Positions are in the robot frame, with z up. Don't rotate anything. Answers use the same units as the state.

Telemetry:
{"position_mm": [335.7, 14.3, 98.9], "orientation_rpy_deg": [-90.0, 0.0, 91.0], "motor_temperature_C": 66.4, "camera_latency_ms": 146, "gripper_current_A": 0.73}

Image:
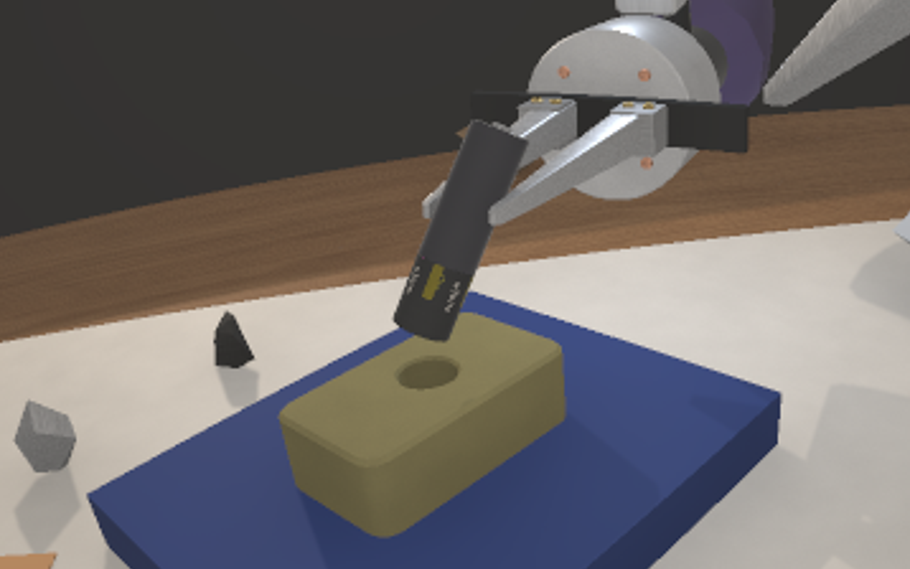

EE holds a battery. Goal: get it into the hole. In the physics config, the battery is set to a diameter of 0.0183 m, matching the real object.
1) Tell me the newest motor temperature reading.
66.4 C

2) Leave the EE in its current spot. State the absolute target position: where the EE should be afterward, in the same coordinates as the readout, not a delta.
[335.7, 14.3, 98.9]
